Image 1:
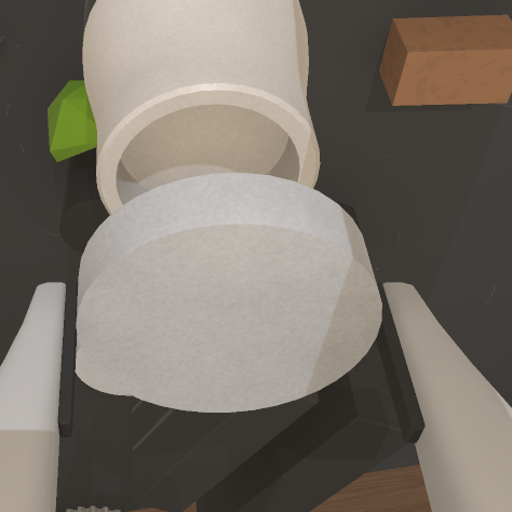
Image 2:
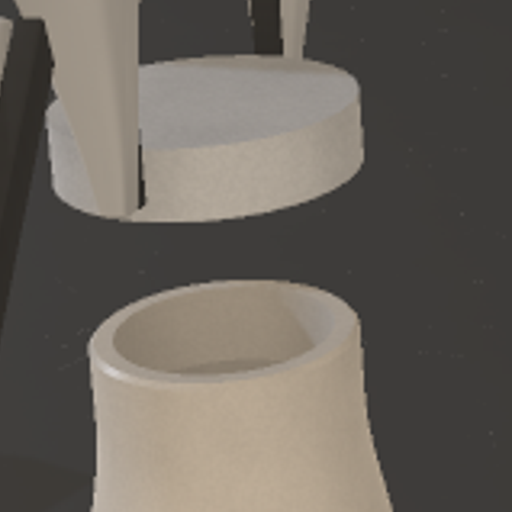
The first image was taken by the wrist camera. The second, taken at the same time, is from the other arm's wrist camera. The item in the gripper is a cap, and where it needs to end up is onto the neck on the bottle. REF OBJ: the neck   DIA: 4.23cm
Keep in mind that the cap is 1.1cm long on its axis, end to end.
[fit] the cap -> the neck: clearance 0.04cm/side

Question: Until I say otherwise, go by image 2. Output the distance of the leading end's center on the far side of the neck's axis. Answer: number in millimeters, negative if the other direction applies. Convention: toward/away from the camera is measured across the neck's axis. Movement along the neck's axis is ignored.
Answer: 0.3
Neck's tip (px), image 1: [206, 178]
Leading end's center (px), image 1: [219, 279]
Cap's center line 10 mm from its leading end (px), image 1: [224, 325]
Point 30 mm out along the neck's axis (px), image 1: [219, 297]
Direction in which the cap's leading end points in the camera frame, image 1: [0.06, -0.73, 0.69]
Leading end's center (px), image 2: [209, 168]
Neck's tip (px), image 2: [224, 328]
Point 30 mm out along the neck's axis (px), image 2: [208, 145]
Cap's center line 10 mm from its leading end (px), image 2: [203, 106]
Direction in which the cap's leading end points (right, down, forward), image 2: [0.07, 0.97, 0.23]
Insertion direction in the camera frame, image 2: [0.07, 0.97, 0.22]
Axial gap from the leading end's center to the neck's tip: 26.1 mm
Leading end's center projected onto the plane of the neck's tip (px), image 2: [222, 328]
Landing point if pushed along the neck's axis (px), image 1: [207, 177]
